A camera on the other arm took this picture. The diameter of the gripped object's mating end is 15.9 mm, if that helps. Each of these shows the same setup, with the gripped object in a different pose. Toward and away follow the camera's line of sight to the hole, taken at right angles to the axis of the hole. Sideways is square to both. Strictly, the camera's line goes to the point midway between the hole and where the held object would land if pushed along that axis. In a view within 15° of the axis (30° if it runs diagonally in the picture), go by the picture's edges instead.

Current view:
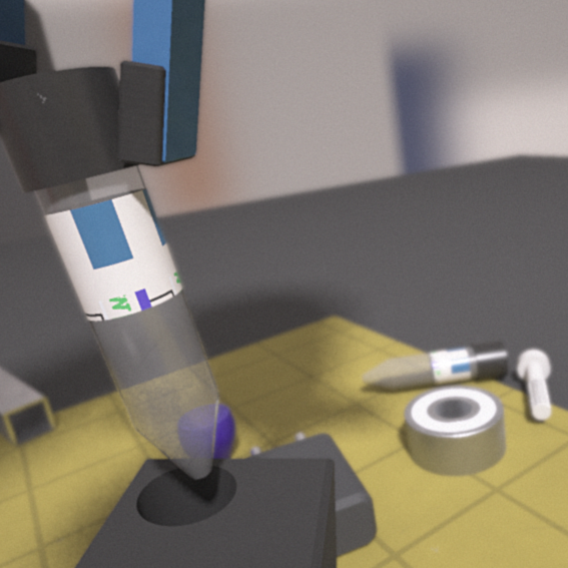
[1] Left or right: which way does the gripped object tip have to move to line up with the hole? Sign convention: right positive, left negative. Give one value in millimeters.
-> -2.9

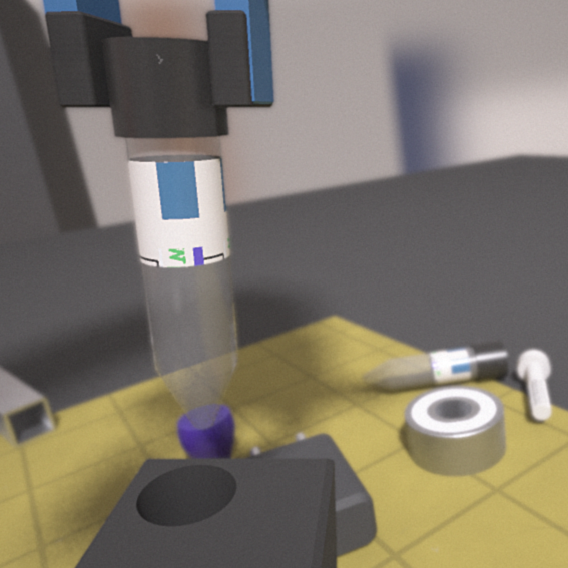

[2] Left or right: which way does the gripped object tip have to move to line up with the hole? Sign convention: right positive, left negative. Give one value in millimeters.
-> -4.5

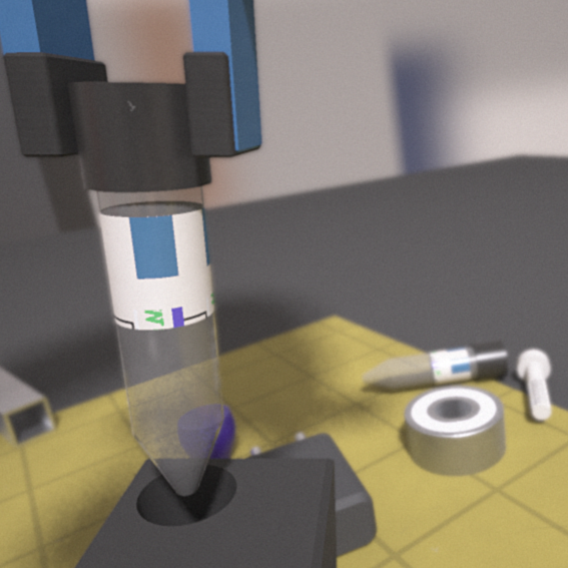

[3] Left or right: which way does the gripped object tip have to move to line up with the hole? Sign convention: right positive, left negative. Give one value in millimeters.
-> 0.0

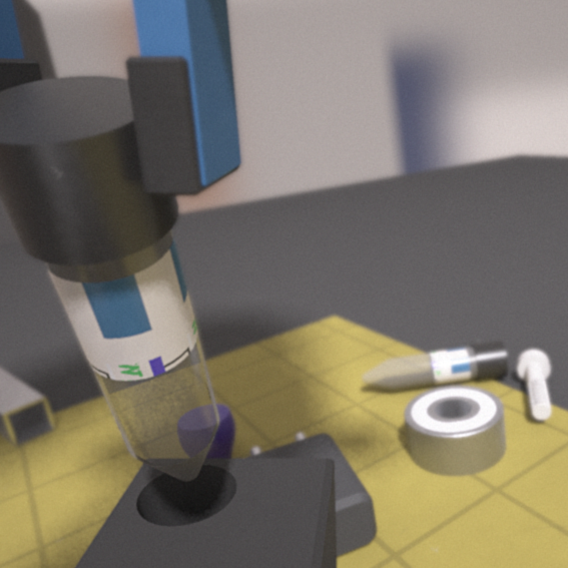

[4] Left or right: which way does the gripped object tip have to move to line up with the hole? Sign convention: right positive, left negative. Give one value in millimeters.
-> -0.6

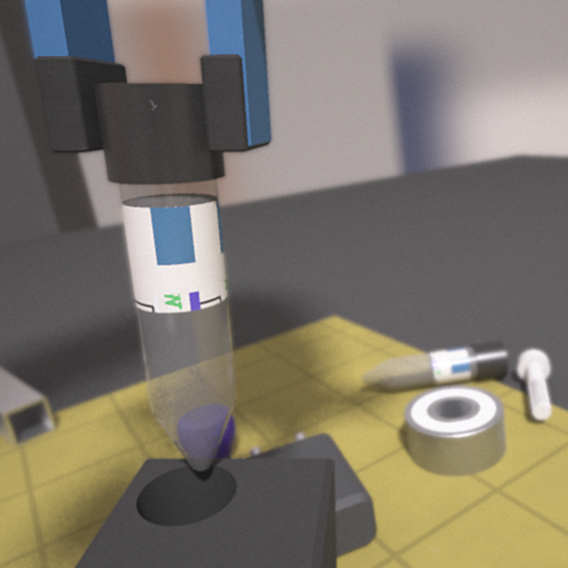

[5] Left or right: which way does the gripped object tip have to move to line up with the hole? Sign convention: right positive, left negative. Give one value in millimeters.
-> -3.2

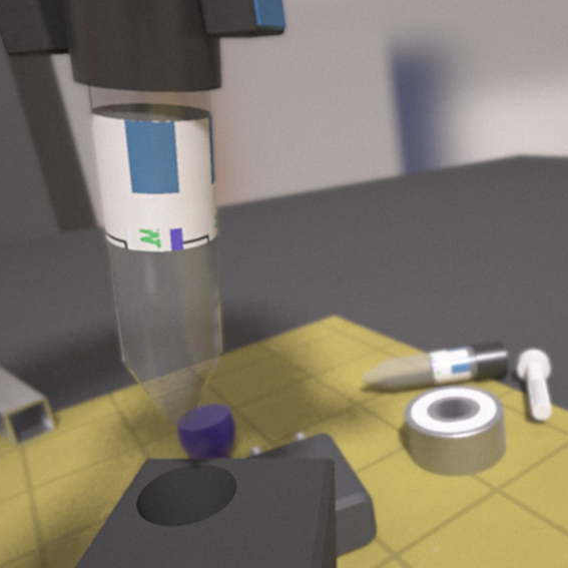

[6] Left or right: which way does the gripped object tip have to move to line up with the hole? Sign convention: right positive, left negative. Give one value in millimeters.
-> -0.1
